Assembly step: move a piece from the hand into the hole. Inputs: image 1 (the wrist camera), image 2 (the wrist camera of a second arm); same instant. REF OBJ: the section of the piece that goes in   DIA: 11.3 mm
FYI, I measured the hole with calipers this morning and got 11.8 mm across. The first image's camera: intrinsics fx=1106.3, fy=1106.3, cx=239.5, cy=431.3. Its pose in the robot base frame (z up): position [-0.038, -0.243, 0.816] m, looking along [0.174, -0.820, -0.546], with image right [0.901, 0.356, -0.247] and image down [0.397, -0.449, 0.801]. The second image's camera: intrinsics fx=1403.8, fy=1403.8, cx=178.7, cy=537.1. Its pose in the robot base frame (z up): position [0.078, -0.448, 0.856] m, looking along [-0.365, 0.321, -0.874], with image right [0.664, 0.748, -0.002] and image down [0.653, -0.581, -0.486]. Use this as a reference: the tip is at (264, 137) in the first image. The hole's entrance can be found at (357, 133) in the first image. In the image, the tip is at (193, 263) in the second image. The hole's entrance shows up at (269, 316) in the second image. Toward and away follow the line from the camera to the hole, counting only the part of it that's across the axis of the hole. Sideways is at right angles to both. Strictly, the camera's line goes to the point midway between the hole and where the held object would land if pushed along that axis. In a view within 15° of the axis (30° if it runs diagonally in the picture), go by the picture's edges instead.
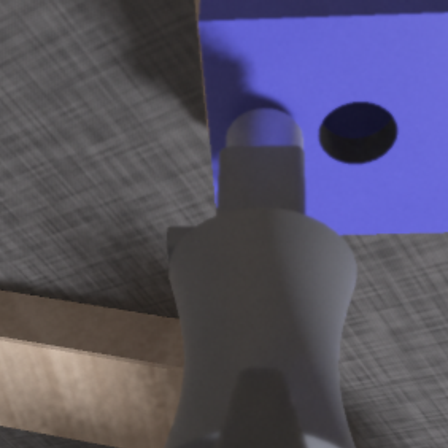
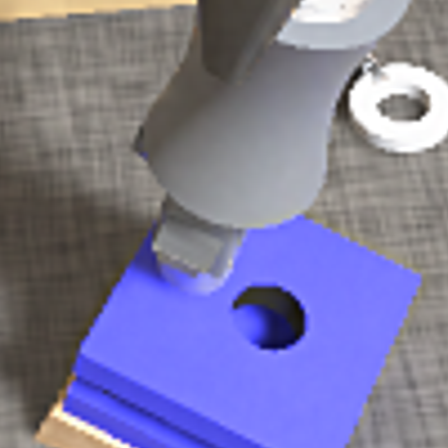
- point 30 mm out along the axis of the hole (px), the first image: (367, 284)
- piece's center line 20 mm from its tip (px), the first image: (263, 236)
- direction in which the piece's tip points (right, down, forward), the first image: [0.02, -0.83, 0.56]
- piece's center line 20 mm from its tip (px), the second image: (223, 181)
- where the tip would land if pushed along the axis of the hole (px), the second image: (191, 269)
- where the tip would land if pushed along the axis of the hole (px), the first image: (264, 130)

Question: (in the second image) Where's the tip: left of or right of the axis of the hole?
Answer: left

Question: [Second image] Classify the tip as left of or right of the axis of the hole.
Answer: left

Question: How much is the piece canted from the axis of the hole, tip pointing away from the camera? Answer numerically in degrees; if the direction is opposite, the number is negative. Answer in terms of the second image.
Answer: 1

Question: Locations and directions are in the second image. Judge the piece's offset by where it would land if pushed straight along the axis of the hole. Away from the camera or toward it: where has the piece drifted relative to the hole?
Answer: Away from it

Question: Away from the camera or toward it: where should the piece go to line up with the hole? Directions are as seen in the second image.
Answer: Toward it

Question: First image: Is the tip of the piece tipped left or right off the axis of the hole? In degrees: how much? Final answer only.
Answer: 0°

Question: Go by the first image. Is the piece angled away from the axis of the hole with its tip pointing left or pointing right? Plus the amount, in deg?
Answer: 0°
